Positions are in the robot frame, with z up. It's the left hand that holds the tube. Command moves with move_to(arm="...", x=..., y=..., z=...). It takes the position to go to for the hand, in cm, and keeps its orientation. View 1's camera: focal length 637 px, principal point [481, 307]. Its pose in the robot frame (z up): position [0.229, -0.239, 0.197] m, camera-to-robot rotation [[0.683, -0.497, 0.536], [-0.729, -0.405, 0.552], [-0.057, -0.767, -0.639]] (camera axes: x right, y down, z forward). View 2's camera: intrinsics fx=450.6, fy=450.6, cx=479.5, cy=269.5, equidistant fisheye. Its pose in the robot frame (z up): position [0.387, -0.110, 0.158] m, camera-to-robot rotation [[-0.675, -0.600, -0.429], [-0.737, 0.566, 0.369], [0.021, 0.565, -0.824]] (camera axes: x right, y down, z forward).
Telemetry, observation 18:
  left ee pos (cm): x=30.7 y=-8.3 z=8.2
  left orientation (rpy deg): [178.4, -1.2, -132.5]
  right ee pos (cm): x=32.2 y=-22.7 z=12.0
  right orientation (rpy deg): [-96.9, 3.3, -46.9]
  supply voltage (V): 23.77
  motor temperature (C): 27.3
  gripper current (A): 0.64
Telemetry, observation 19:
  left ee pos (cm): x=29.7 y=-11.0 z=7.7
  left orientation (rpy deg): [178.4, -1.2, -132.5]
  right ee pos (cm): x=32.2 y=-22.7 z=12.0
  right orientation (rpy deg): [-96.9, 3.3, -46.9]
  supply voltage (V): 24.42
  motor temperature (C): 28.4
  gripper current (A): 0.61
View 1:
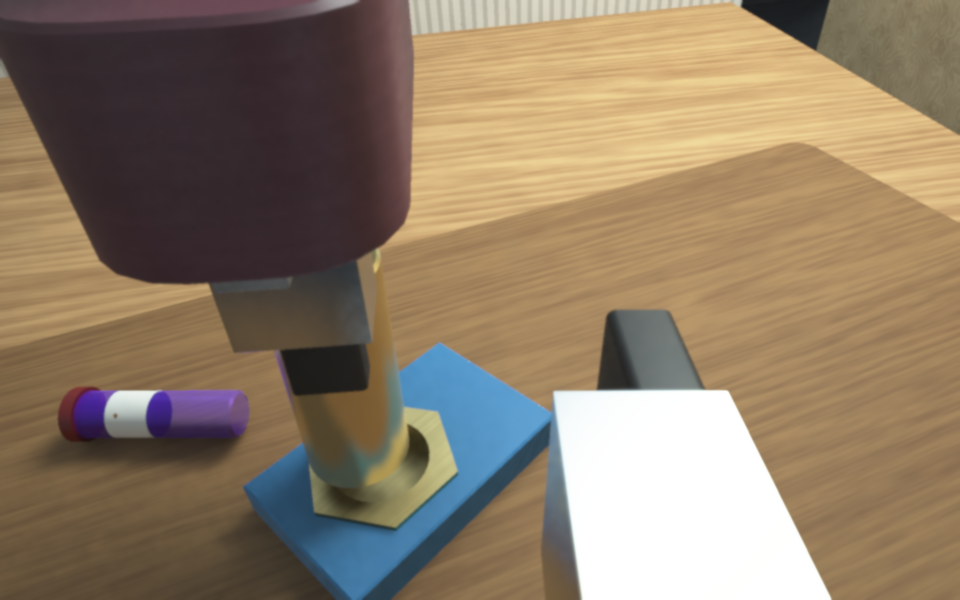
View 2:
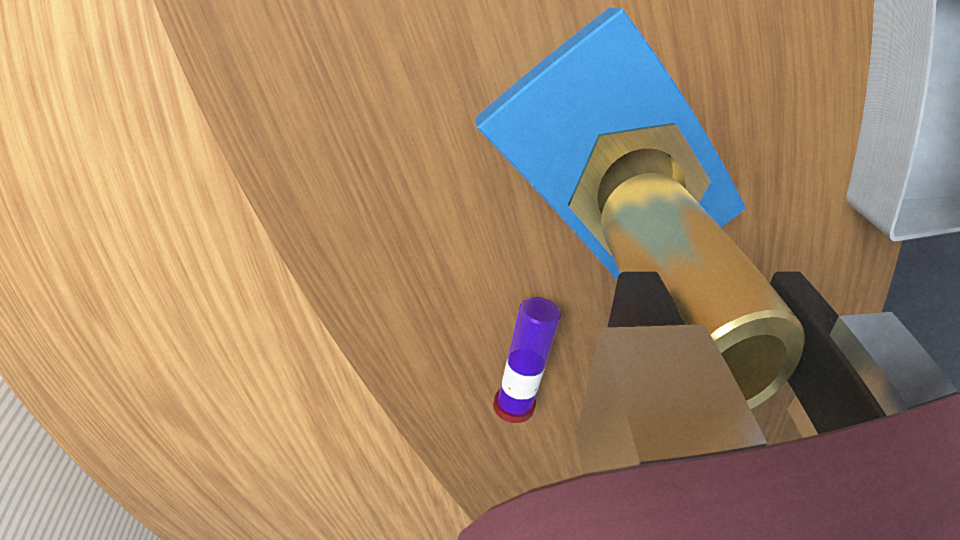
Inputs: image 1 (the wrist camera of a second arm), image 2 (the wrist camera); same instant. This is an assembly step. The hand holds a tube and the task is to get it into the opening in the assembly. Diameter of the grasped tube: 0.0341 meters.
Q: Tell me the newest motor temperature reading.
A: 28.4 C
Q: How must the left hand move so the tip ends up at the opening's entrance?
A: move_to(arm="left", x=30.1, y=-11.4, z=6.9)
